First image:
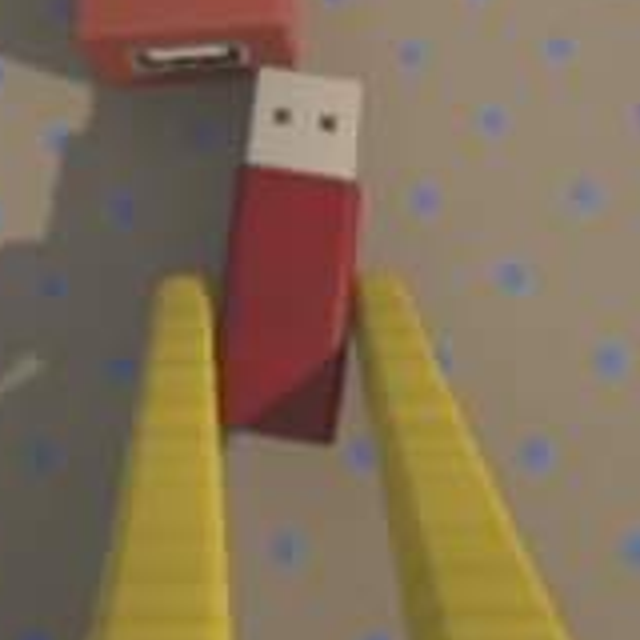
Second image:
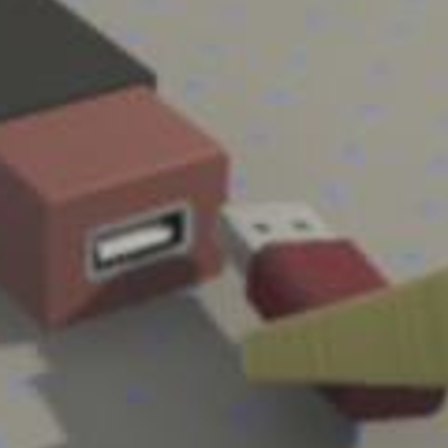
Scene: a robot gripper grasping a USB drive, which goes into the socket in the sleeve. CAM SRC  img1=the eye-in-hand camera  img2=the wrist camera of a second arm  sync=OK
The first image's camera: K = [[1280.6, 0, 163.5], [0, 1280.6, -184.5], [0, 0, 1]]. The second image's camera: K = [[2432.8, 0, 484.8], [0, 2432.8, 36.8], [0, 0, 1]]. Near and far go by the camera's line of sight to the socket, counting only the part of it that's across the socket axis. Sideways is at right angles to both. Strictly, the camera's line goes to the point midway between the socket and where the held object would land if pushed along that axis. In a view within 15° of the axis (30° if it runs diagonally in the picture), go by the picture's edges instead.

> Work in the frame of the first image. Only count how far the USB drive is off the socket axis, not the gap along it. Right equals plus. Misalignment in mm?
14.2 mm
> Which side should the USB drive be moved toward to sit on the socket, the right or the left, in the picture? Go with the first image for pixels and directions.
left
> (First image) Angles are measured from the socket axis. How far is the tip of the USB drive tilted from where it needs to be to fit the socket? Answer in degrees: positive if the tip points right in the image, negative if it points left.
+9.9°
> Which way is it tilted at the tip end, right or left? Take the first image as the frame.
right
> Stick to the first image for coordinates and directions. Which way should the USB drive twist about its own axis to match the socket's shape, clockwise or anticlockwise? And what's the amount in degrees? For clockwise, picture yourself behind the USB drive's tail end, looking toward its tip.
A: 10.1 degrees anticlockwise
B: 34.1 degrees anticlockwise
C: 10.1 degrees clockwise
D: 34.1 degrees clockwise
A
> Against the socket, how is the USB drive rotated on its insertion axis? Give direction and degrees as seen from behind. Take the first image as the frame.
Clockwise 10.1°
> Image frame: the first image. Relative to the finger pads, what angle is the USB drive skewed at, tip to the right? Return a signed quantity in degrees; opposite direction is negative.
9.8
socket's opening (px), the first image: (188, 57)
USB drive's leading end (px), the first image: (308, 78)
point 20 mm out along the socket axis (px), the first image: (192, 224)
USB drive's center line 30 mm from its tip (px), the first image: (279, 347)
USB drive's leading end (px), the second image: (258, 219)
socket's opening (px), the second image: (139, 240)
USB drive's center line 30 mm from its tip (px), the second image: (365, 349)
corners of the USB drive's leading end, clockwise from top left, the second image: (216, 204), (306, 202), (298, 234), (209, 237)
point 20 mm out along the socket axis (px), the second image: (231, 318)
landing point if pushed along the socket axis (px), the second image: (240, 205)
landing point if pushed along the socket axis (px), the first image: (305, 47)
